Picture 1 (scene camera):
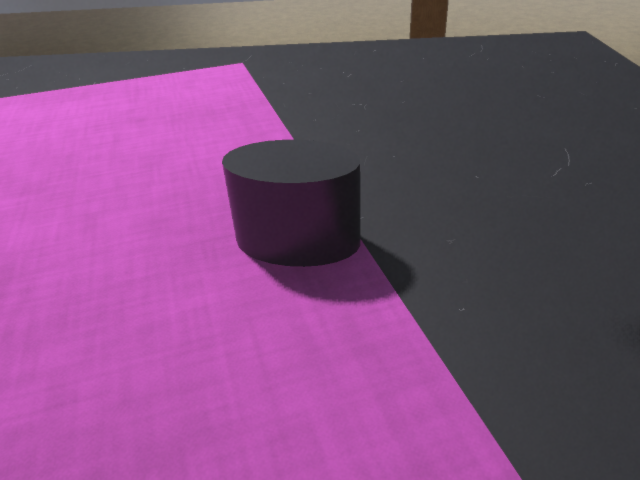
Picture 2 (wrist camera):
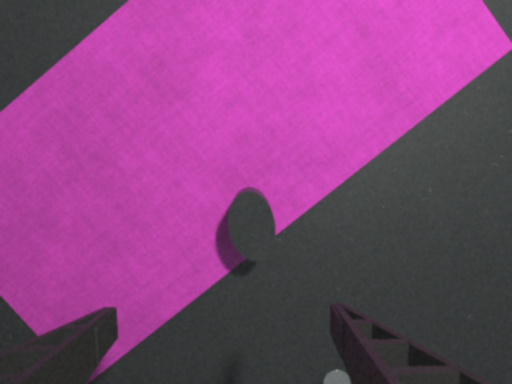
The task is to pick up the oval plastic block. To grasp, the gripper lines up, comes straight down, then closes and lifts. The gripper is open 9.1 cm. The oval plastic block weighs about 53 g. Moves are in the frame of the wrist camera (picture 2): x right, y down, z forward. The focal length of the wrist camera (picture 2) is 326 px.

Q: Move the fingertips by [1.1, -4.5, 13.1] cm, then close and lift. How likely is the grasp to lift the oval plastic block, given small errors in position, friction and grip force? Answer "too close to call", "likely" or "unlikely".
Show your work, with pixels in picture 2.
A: Open fingertips: [198, 205] and [307, 203]
Their height above the table: 1.4 cm
Way in: clear.
The fingers overlap it by 2.5 cm from their tips.
Width at the pads: 3.3 cm
Once gripped, the pads press on it about 10° from head-on.
Weight: about 53 g
Center of mass: [252, 221], 1.4 cm horizontally from the middle of where it's gripped
The pads can hold that.
Answer: likely

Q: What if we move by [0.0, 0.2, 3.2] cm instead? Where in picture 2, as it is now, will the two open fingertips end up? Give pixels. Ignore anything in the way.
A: [143, 301] and [316, 298]

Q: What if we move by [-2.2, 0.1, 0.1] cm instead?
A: [67, 322] and [277, 318]

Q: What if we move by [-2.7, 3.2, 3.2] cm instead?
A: [92, 358] and [265, 355]
